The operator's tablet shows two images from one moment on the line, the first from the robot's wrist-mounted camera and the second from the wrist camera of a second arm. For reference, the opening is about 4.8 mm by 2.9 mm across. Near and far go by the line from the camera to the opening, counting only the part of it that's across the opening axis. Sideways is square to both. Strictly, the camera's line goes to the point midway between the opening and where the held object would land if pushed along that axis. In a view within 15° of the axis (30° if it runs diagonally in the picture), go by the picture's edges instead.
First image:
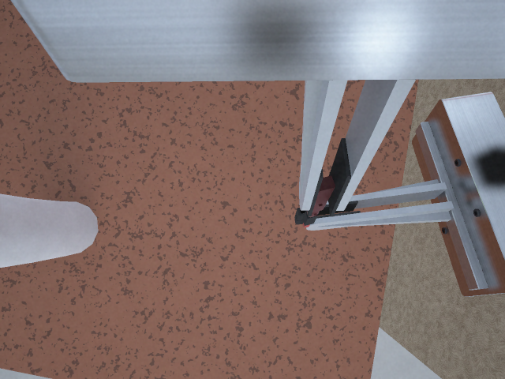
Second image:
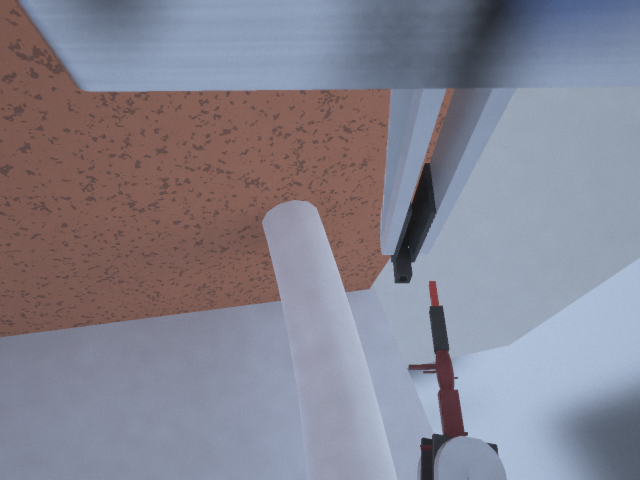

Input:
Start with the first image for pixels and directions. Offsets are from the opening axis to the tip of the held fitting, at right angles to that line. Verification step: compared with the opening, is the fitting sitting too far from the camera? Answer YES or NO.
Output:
NO
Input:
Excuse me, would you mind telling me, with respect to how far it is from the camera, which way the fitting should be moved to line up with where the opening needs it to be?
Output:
Farther from the camera
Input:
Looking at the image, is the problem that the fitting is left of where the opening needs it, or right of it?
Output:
It's right of it.
